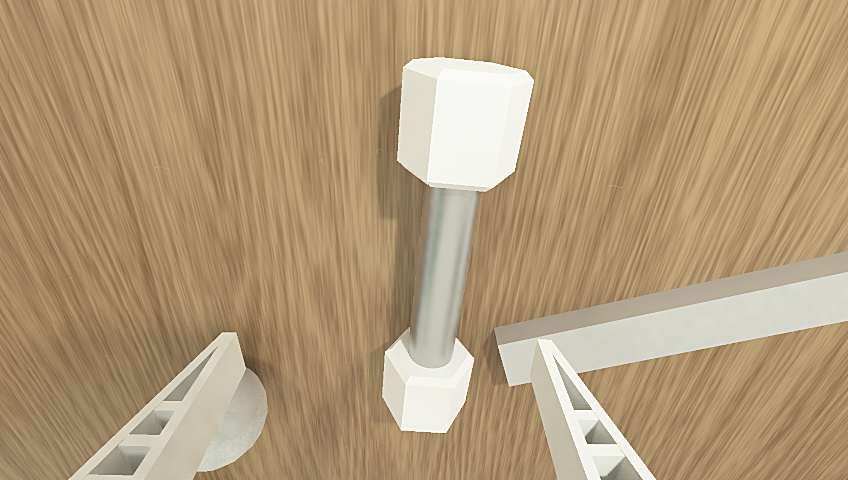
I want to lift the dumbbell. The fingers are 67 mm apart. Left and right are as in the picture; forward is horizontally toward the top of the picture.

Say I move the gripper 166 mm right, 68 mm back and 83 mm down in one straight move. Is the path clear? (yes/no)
yes
